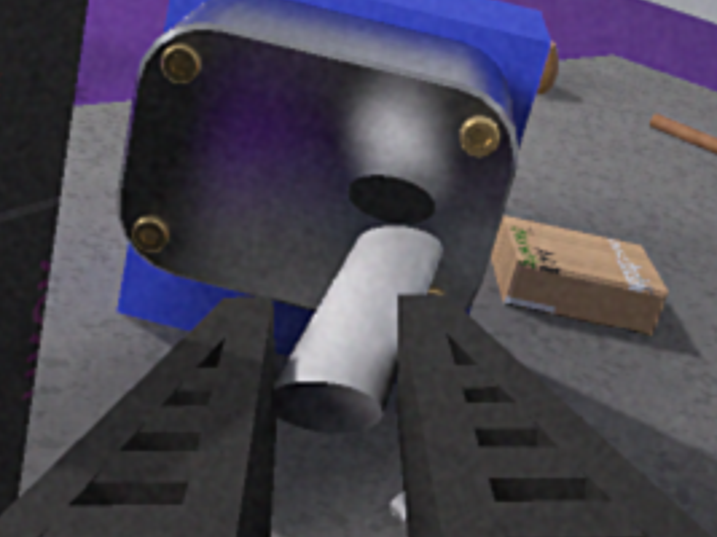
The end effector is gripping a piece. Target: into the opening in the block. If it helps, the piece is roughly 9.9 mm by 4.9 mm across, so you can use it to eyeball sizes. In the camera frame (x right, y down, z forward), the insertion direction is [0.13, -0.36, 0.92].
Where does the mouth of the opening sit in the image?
(391, 199)

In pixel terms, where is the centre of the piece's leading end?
(399, 246)

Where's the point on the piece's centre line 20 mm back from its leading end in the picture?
(366, 316)

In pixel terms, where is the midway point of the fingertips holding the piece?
(336, 355)

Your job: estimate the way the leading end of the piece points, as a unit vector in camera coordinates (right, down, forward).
[0.24, -0.34, 0.91]

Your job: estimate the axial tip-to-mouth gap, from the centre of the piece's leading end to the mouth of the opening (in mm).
10.9

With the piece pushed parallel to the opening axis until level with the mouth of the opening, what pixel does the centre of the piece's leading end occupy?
(404, 214)

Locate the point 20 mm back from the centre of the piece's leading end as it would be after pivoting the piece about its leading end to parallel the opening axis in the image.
(388, 321)

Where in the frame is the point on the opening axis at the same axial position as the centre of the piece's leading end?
(385, 230)

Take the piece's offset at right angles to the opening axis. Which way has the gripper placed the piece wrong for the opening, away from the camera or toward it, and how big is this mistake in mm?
Away from the camera, 1.6 mm.

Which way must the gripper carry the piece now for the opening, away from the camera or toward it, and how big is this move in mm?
Toward the camera, 1.6 mm.

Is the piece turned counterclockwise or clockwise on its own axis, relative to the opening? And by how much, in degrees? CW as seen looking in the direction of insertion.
14° counterclockwise

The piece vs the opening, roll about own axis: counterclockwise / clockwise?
counterclockwise

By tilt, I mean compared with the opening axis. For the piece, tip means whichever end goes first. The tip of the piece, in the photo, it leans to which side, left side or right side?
right

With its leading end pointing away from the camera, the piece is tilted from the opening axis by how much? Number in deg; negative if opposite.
0

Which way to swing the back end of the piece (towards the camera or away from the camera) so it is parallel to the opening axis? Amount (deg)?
0°
